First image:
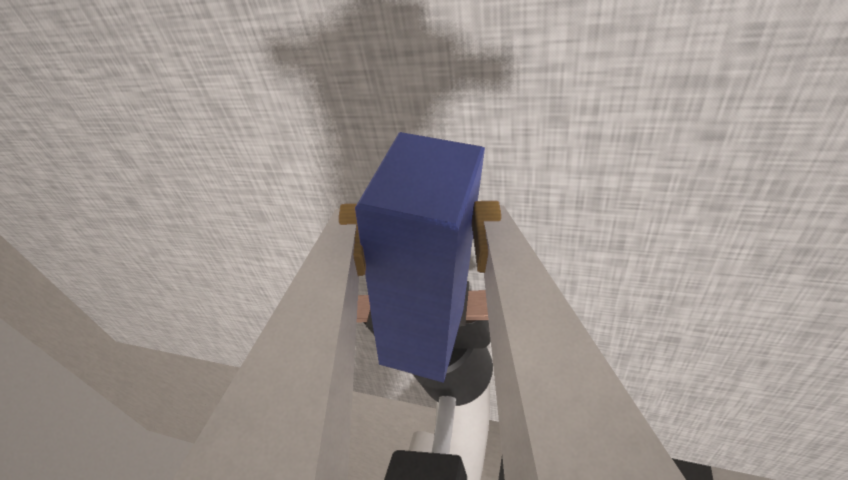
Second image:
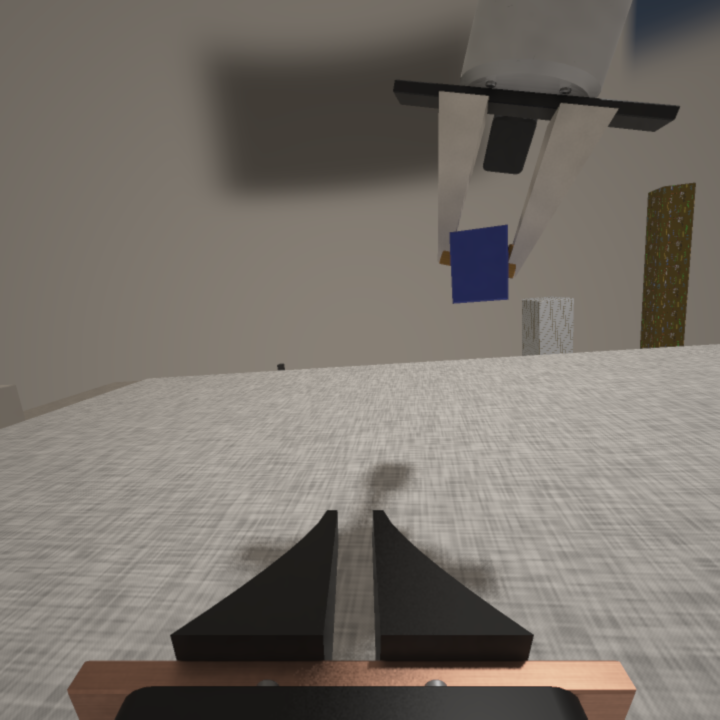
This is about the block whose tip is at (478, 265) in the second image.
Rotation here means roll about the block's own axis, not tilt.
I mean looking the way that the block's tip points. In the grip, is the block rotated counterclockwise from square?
no

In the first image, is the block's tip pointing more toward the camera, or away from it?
away

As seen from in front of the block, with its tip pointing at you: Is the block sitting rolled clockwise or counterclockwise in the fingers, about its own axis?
counterclockwise

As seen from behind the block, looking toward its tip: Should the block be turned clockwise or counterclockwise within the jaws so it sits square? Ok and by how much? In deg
17° counterclockwise

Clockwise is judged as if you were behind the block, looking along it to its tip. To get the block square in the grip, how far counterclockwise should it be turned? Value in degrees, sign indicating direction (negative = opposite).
17
